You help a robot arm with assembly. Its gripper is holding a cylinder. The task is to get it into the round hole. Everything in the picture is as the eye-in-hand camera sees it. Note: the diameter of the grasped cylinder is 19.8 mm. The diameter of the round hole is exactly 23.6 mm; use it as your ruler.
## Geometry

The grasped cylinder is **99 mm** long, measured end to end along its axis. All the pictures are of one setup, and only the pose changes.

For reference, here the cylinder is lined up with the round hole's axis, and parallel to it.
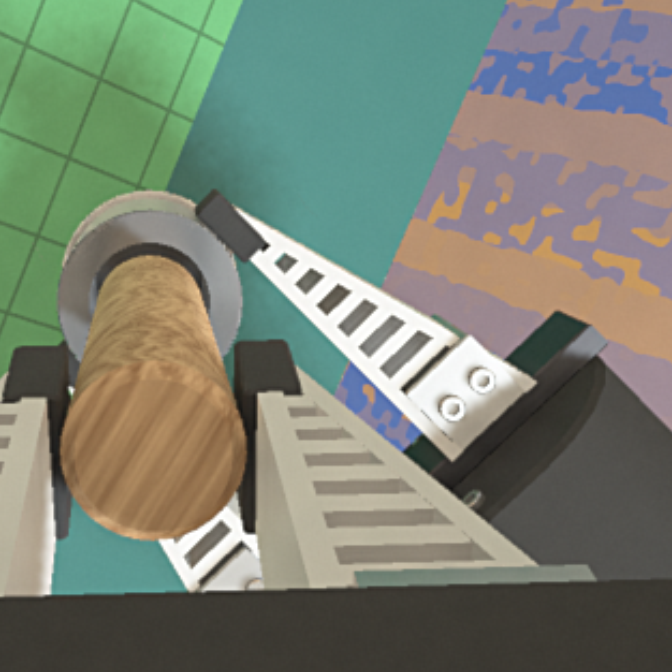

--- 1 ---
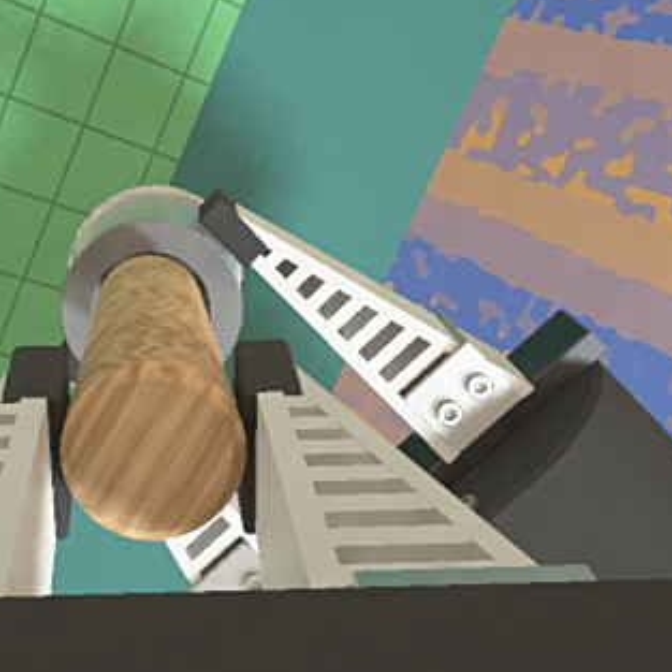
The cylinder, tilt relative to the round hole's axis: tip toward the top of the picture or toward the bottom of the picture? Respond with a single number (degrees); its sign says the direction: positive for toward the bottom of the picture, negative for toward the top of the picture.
4.8
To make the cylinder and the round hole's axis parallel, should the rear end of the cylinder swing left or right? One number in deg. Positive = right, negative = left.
-1.8
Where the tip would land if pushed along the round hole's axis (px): (150, 297)
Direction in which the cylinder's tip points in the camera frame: [-0.01, -0.17, 0.99]
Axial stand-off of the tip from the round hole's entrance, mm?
Hard to tell when looking along the axis: about 2 to 26 mm. A look from the side would help.

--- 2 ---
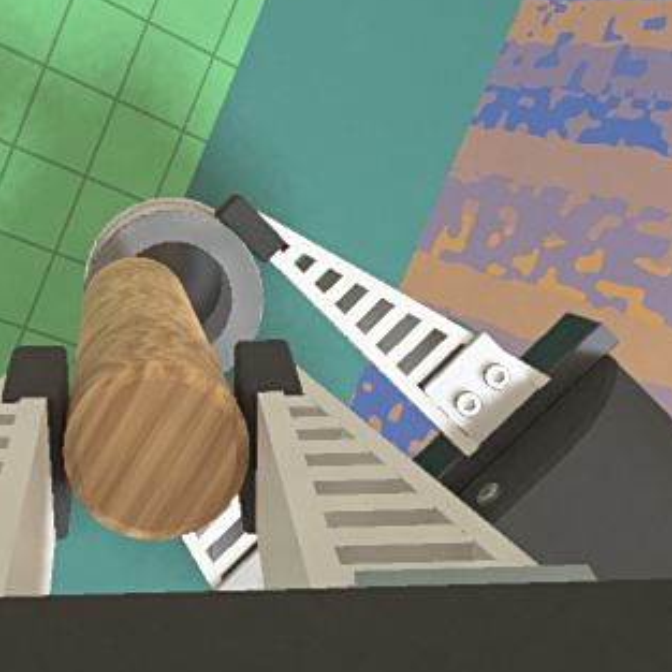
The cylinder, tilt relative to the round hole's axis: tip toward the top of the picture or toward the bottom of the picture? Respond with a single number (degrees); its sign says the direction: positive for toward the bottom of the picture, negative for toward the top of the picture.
-2.0
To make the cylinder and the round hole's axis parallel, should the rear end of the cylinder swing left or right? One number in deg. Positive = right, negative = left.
-1.9
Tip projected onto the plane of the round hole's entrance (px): (135, 301)
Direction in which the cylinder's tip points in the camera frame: [-0.04, -0.17, 0.99]
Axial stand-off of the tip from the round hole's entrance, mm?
Hard to tell when looking along the axis: about 6 to 30 mm. A look from the side would help.

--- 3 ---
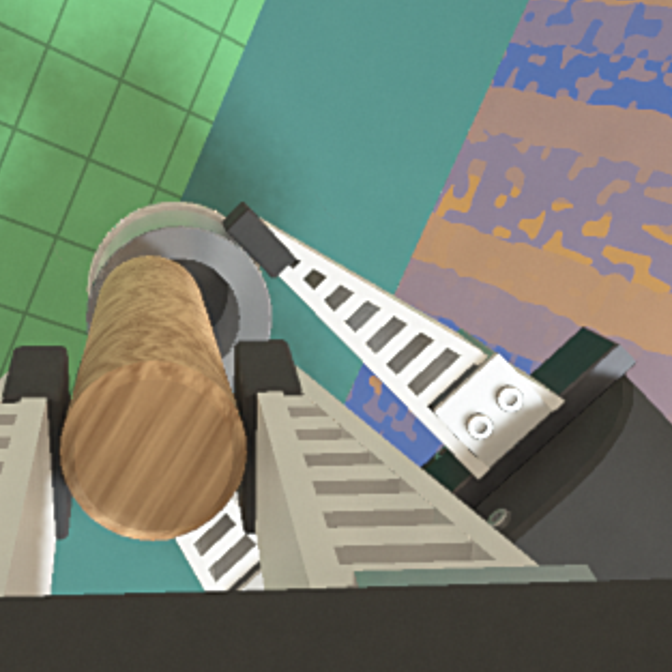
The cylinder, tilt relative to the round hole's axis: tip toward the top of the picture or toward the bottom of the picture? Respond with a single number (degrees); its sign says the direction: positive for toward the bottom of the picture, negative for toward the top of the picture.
0.9
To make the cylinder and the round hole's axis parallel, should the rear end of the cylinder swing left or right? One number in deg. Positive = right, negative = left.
-0.1
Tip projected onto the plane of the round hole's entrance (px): (149, 303)
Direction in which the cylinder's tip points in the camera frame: [-0.01, -0.17, 0.99]
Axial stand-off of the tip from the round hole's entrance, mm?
Hard to tell when looking along the axis: about 0 to 22 mm. A look from the side would help.

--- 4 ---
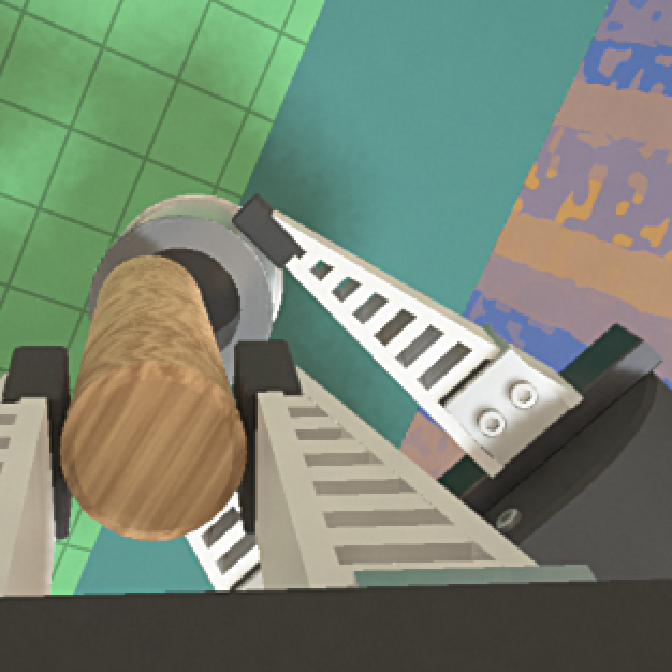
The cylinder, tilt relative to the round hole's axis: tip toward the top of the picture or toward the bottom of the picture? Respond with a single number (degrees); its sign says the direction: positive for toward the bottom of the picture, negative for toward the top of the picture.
0.3
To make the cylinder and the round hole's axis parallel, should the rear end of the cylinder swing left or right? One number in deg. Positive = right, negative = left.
-7.1
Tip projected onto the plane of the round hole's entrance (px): (152, 302)
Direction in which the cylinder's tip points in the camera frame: [-0.01, -0.17, 0.99]
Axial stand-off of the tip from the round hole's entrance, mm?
Hard to tell when looking along the axis: about 0 to 23 mm. A look from the side would help.

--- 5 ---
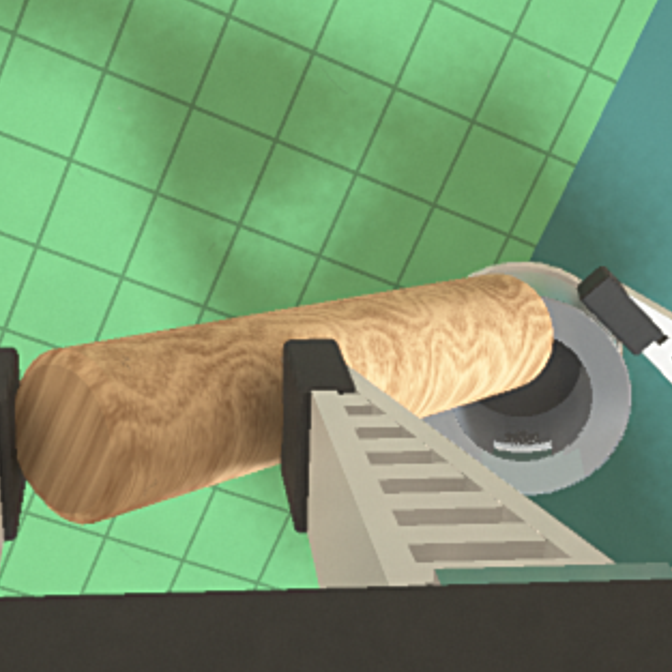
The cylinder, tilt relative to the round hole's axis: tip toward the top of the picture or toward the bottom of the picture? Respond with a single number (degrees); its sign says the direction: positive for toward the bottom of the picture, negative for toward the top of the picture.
0.2
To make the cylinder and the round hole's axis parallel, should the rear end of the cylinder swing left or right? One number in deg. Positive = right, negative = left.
27.7
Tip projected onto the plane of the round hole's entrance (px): (501, 325)
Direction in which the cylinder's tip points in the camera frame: [0.71, -0.11, 0.70]
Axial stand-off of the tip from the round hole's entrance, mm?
Hard to tell when looking along the axis: about 0 to 23 mm. A look from the side would help.

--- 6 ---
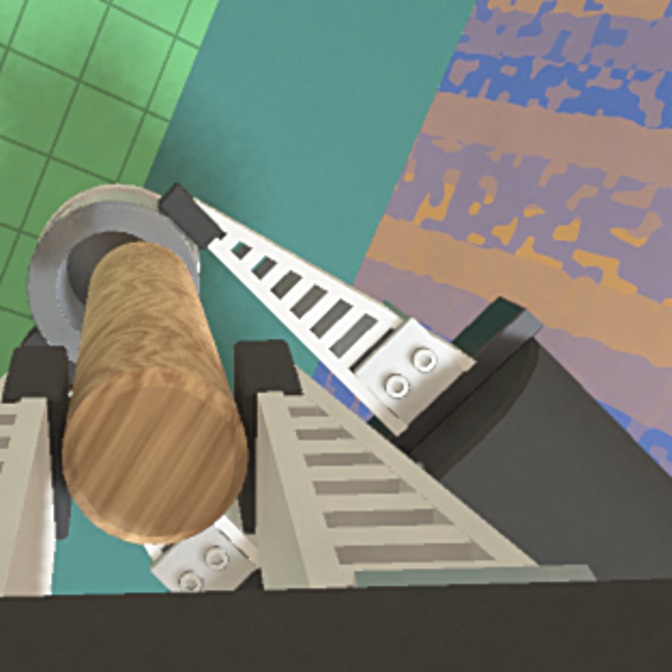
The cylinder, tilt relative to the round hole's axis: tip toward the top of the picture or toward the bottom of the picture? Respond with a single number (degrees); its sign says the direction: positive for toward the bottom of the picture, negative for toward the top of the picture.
-2.2
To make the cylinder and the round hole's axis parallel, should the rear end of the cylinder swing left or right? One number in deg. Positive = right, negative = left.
-1.0
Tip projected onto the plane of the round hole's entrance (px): (141, 278)
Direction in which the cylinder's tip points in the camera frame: [-0.02, -0.20, 0.98]
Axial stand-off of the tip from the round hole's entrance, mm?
Hard to tell when looking along the axis: about 16 to 40 mm. A look from the side would help.

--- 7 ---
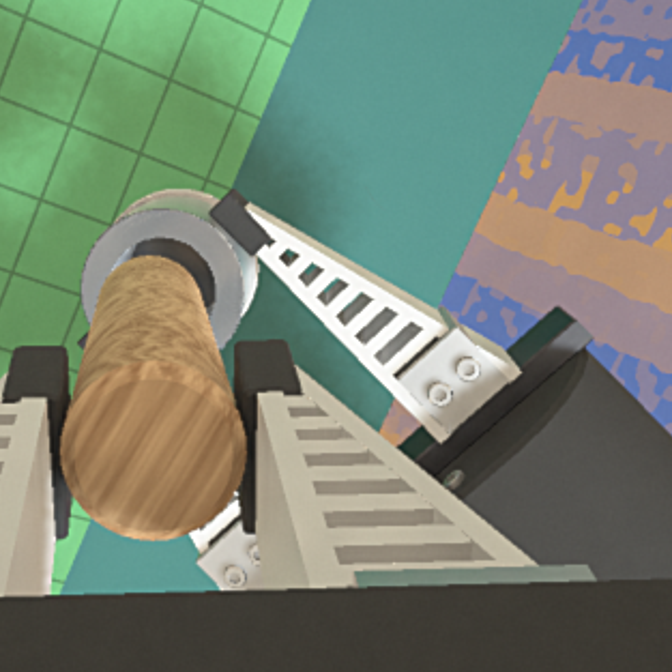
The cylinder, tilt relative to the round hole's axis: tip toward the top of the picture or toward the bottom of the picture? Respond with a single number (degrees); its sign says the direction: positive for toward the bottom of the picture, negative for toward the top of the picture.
0.9
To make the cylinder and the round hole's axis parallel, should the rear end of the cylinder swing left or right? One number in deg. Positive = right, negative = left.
-7.6
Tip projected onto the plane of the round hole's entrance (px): (168, 281)
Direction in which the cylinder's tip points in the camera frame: [-0.01, -0.17, 0.99]
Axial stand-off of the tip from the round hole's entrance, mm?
Hard to tell when looking along the axis: about 25 to 51 mm. A look from the side would help.
